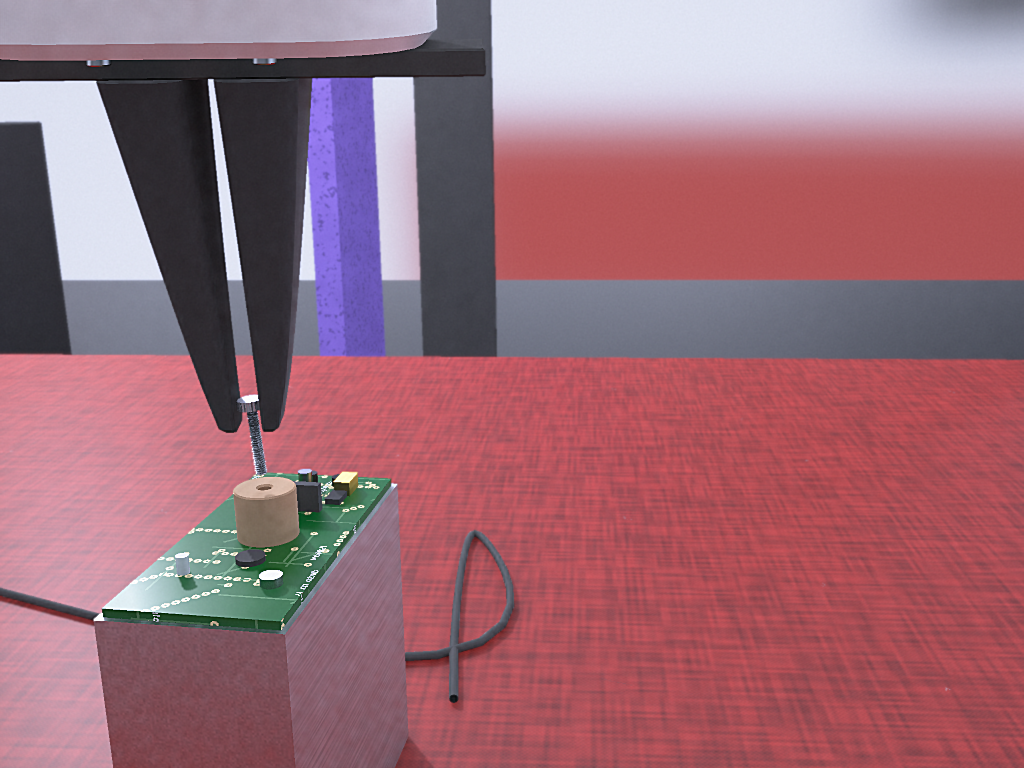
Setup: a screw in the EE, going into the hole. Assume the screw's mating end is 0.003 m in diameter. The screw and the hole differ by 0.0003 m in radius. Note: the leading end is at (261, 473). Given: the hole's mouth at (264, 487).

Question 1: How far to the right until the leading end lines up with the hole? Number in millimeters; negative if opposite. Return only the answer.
0.5
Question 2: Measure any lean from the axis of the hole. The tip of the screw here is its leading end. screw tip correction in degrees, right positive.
-4
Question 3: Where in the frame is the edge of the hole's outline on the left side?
(257, 487)
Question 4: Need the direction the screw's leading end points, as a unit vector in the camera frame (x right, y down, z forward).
[0.08, 0.96, 0.27]
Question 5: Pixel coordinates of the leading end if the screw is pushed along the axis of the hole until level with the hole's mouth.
(262, 487)
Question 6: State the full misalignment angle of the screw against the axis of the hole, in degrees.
4 deg
